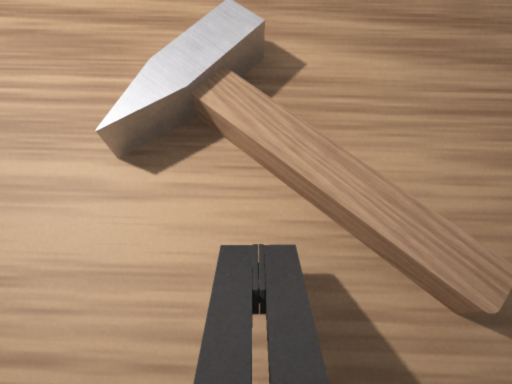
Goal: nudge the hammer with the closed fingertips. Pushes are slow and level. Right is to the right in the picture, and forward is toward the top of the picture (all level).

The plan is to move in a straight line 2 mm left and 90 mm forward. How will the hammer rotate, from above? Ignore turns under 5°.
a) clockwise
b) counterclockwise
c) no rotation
b
